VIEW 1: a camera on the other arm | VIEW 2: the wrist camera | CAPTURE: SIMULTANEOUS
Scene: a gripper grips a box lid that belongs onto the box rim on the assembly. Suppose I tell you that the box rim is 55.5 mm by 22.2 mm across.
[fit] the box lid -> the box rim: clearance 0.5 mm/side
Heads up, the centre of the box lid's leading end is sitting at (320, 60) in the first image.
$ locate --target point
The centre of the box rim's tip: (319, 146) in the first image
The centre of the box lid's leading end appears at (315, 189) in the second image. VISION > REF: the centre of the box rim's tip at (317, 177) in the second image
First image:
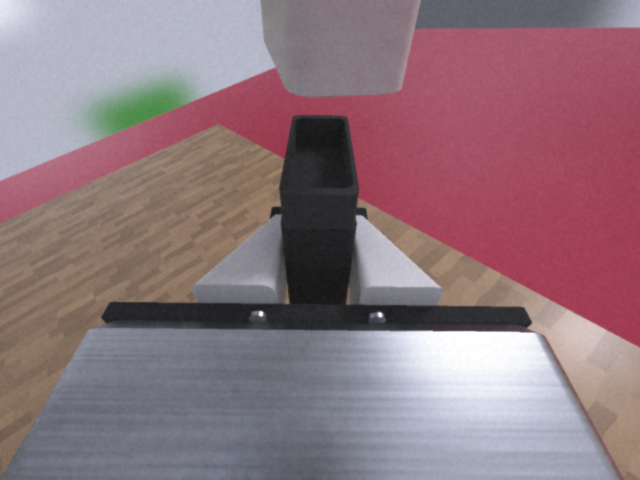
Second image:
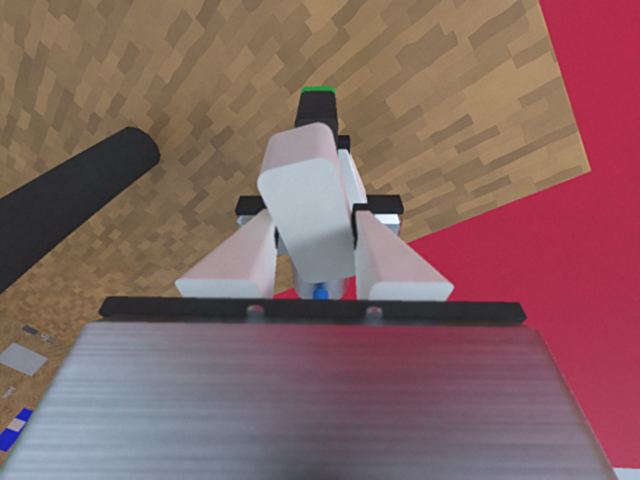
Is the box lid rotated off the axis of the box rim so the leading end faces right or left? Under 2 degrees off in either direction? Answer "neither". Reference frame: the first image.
neither
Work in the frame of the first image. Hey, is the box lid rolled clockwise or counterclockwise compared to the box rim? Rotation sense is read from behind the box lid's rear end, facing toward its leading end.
Counterclockwise
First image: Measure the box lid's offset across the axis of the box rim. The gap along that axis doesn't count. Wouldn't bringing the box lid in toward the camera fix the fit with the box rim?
Yes
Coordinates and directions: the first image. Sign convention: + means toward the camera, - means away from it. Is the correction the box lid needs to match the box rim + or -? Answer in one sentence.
The correction is +.
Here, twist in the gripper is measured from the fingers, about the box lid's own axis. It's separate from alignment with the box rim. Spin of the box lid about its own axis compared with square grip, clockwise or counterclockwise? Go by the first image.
Counterclockwise
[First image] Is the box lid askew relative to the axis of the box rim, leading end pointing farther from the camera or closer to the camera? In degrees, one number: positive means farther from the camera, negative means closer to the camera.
0.4
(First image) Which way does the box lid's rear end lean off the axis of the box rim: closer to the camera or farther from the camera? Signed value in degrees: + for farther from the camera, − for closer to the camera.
-0.4
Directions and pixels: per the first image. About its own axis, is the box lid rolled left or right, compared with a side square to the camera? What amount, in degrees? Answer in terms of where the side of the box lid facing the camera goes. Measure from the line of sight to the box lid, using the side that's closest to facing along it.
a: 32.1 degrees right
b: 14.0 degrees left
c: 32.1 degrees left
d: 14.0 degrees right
d
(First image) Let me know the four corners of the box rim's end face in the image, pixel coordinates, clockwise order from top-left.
(292, 114), (347, 115), (360, 195), (277, 194)
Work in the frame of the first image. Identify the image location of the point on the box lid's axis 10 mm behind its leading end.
(321, 18)
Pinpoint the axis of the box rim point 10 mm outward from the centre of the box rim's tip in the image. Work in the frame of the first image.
(320, 116)
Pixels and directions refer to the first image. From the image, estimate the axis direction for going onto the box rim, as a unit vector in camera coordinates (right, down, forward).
[-0.01, 0.72, 0.70]
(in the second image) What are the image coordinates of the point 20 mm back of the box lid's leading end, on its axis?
(315, 215)
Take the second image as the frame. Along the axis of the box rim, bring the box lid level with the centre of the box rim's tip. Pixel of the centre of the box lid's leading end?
(316, 166)
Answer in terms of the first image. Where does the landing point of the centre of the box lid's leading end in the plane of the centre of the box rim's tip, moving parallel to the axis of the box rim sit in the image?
(319, 137)
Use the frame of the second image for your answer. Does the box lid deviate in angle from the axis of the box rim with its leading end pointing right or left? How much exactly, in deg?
1.4 degrees left
